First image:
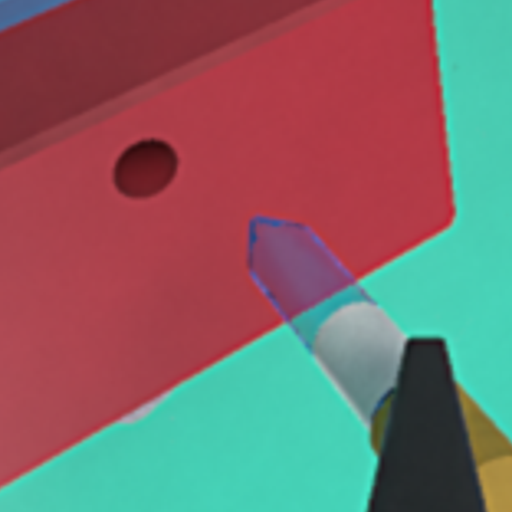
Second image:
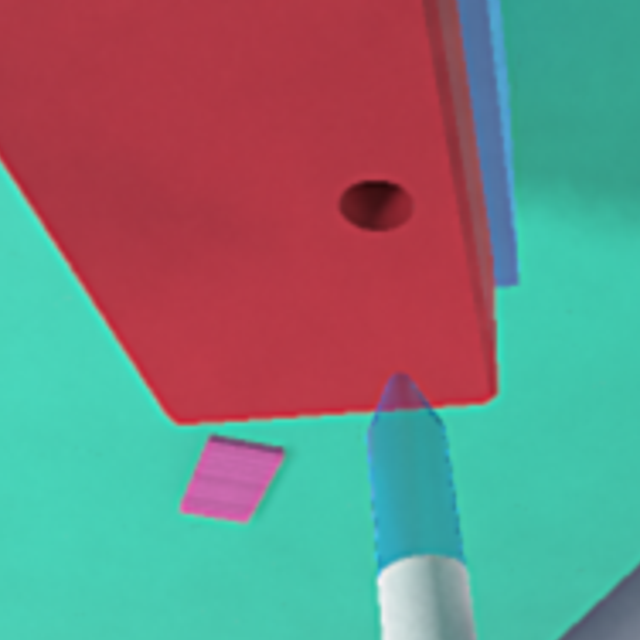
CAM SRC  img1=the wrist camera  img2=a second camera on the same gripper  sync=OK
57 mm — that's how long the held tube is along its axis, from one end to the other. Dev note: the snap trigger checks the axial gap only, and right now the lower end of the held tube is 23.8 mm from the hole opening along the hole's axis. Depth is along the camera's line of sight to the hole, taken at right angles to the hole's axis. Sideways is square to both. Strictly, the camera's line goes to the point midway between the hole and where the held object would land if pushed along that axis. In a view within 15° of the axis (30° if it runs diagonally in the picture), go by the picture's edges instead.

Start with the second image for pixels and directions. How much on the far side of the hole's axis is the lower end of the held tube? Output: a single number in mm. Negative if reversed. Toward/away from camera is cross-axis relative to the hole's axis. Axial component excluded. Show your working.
The second image: tip at (399, 378), hole at (376, 206)
The first image: tip at (257, 223), hole at (146, 169)
Let g be the gap along the axis, d the offset away from the second image's camera, and s the offset to the right in the second image
s ≈ 3.7 mm
In the second image it looks 21.5 mm out along the axis: 0.74 g + 0.67 d - 0.01 s = 21.5
In the first image it looks 6.8 mm across the axis (right is positive): 0.91 d + 0.42 s = 6.8
Solving: g = 23.9 mm, d = 5.8 mm
Answer: 5.8

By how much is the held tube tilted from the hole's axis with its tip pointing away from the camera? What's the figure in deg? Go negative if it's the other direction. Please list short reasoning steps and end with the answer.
If it were straight, the held tube would be seen about 57° from end-on
It's seen about 52° from end-on
Its tail end leans 57 - 52 = 5° closer to the camera, so its tip points farther from the camera
Answer: 5

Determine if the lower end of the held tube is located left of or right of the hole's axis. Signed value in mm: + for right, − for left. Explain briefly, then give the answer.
Tip at (399, 378), hole at (376, 206)
Gap along the axis ≈ 23.8 mm
Pushed straight in, it lands at (402, 235)
Its miss has a component of 27.1 px right
Scale that way ≈ 7.3 px/mm
Offset = 27.1 / 7.3 = 3.7 mm
Answer: 3.7

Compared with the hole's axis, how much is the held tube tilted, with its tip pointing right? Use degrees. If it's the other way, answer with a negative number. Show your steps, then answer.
Tip at (399, 378)
30 mm back along its center line: (424, 593)
If it were straight, that would be at (394, 604)
The difference has a component of 29.3 px right
At about 9.1 px/mm, that's 29.3 / 9.1 = 3.2 mm
Its tail end leans asin(3.2 / 30) = 6° that way, so its tip points left
Answer: -6
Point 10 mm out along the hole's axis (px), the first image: (175, 205)
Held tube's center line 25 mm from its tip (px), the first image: (339, 324)
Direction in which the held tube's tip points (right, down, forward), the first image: [-0.50, -0.53, 0.68]
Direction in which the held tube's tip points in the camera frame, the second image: [-0.10, -0.77, 0.63]
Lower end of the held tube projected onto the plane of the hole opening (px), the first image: (179, 136)

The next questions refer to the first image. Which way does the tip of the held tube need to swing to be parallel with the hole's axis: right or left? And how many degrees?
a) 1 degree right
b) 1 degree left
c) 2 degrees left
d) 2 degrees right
c

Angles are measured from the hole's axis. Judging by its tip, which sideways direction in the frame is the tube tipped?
Right
